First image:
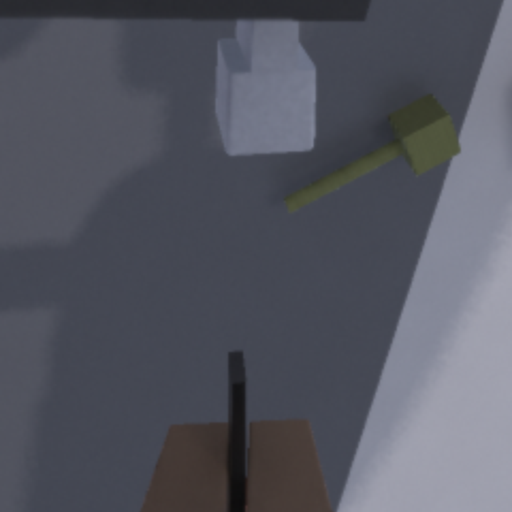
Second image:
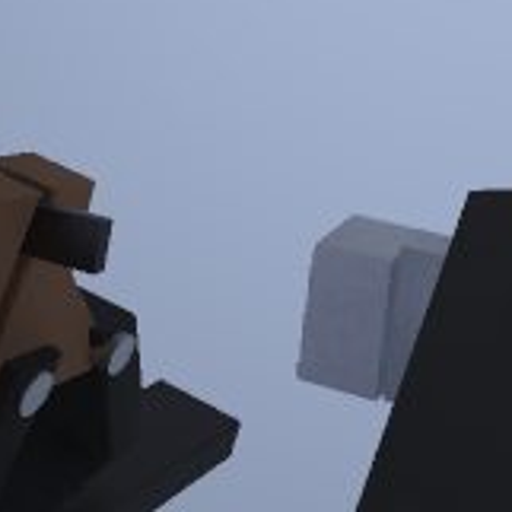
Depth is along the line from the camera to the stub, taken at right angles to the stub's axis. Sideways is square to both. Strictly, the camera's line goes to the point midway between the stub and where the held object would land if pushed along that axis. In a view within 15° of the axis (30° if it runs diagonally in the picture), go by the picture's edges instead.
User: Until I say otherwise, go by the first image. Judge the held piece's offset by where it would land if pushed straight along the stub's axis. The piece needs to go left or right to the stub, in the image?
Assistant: Left
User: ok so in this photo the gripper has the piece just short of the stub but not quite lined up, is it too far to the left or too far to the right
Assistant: too far to the right
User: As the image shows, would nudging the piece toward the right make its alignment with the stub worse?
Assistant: Yes
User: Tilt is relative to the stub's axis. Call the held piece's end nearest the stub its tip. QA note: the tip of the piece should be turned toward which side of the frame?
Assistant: Right
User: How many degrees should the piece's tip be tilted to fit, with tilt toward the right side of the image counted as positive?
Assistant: 2°
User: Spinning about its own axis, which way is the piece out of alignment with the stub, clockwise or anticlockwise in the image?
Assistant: It's out anticlockwise.
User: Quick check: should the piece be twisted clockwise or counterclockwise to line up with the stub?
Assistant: clockwise
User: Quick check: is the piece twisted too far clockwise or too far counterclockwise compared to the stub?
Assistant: counterclockwise
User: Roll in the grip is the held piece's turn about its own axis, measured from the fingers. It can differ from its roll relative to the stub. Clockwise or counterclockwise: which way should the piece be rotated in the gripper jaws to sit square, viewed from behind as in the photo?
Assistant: Counterclockwise
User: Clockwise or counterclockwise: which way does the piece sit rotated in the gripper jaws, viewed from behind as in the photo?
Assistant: Clockwise
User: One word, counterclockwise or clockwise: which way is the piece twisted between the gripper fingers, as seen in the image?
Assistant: clockwise
